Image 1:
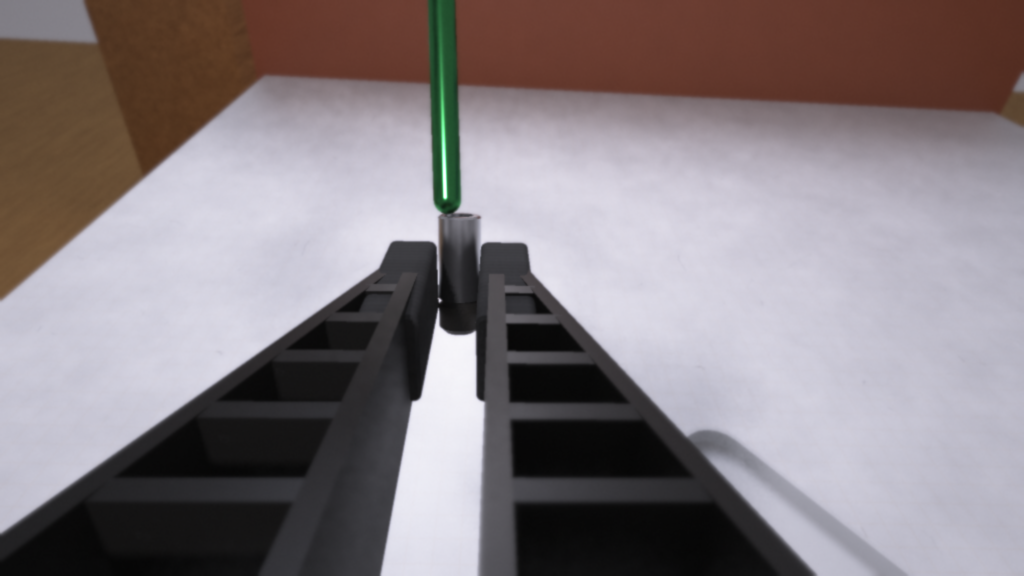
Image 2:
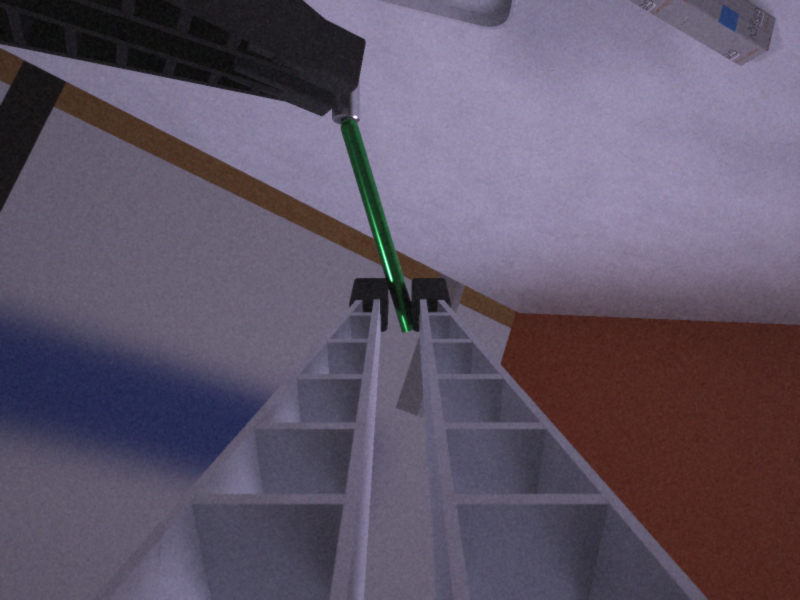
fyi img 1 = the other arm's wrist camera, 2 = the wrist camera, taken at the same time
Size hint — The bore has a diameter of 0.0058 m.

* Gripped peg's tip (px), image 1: [447, 213]
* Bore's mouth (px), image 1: [459, 215]
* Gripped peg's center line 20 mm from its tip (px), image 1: [444, 113]
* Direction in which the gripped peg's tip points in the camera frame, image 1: [0.03, 1.00, -0.05]
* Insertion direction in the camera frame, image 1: [-0.02, 0.97, 0.26]
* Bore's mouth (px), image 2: [346, 120]
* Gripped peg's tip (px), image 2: [346, 119]
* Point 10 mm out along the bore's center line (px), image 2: [345, 152]
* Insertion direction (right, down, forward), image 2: [0.00, -1.00, 0.02]
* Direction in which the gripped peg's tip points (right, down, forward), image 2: [-0.29, -0.95, -0.10]
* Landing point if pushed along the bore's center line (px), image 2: [346, 118]
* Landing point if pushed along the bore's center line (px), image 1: [447, 215]
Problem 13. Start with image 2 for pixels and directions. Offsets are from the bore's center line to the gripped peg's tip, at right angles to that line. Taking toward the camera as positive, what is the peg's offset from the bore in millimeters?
2 mm
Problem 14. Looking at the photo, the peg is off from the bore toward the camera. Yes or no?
Yes
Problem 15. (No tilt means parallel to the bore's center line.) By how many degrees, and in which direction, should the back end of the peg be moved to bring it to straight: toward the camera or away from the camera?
5°, toward the camera
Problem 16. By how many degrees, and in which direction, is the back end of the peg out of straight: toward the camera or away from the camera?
5°, away from the camera
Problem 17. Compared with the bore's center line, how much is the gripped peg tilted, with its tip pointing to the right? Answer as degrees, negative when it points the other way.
-17
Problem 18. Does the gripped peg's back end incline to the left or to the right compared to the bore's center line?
Right
